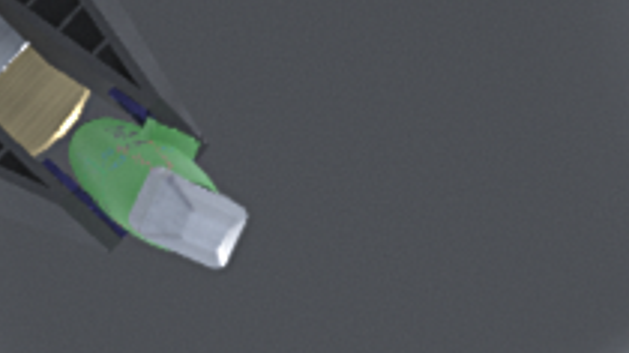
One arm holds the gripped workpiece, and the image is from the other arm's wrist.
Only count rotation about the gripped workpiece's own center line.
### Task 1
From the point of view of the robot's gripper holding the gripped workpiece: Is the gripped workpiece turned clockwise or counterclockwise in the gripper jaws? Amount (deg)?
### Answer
Clockwise, 18°
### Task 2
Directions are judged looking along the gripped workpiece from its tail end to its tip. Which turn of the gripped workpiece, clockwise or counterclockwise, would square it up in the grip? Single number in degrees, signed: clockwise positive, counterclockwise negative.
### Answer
-18
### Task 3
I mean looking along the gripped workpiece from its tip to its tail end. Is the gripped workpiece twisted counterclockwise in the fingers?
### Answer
Yes
